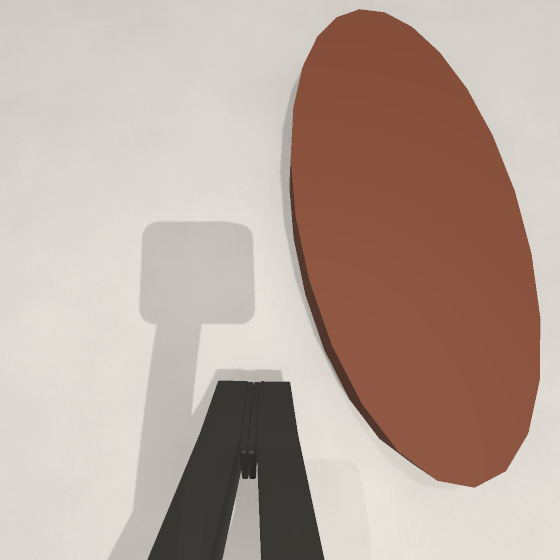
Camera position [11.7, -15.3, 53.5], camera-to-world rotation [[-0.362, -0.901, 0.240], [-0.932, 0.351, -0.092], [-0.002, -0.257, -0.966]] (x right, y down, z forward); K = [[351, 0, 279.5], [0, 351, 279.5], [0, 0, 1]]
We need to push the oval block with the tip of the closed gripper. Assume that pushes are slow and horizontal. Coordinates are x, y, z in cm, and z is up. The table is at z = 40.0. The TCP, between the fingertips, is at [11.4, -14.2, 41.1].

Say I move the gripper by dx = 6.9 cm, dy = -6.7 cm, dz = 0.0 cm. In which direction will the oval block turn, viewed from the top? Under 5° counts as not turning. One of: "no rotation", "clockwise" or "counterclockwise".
clockwise

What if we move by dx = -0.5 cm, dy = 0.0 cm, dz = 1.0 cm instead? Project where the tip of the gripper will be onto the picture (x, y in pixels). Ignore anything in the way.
[257, 412]

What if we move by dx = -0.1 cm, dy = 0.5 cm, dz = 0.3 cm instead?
[241, 403]
